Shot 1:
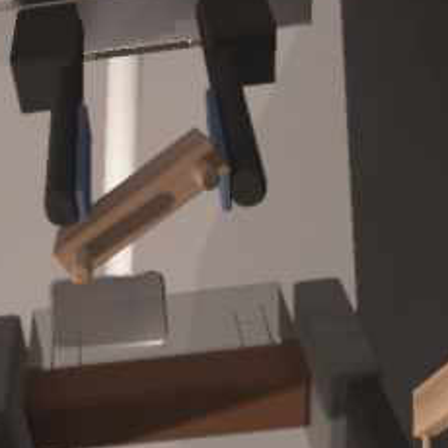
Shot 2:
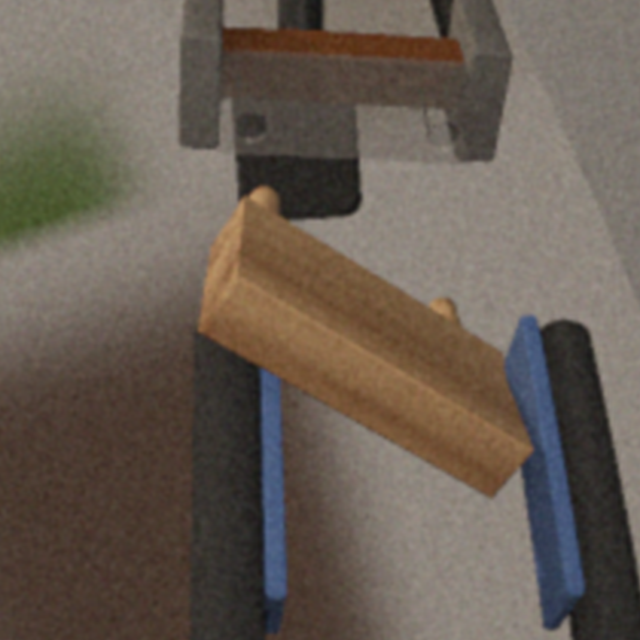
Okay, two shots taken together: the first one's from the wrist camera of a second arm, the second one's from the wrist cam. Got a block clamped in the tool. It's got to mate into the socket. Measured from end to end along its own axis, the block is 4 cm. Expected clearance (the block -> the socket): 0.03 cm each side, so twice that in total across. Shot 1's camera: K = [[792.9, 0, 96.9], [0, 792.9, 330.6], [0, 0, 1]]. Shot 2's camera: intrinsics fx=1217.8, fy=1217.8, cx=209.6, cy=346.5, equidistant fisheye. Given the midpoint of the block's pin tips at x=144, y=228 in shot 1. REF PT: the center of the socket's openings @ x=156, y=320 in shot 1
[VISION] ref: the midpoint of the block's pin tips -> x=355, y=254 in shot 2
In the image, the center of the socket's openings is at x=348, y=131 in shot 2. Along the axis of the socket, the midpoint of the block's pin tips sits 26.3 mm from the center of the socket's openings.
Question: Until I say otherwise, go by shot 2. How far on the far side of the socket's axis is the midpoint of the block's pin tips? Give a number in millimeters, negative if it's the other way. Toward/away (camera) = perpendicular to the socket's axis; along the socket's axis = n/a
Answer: +3.5
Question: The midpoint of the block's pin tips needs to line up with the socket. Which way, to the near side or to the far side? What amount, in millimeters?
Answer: Near side, 3.5 mm
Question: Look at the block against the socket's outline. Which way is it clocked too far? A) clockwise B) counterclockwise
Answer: A
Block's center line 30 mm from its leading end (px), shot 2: x=367, y=353
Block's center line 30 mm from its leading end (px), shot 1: x=136, y=200
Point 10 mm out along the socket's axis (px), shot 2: x=352, y=167
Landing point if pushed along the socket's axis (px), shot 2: x=344, y=151
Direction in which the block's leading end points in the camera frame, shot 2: [0.06, -0.46, 0.89]
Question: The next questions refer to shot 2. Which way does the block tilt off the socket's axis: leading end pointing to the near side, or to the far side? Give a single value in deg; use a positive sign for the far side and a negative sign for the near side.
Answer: +15.3
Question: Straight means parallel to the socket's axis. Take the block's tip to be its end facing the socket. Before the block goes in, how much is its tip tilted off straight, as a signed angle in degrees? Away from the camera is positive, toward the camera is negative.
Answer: +15.3°
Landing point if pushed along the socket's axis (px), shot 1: x=152, y=302
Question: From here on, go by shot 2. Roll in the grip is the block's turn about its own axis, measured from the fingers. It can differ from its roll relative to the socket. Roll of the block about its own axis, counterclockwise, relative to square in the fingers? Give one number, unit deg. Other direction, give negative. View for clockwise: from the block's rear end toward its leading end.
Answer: -30.1
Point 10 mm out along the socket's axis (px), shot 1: x=153, y=288
